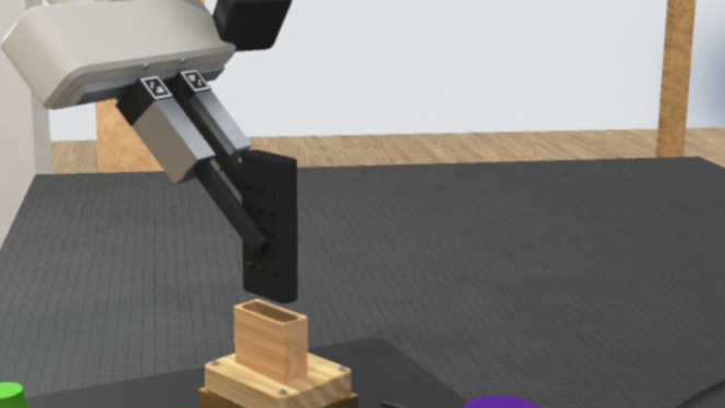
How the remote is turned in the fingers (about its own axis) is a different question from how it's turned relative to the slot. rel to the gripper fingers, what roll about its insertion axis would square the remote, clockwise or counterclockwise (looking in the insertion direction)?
counterclockwise
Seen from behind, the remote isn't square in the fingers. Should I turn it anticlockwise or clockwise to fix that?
anticlockwise
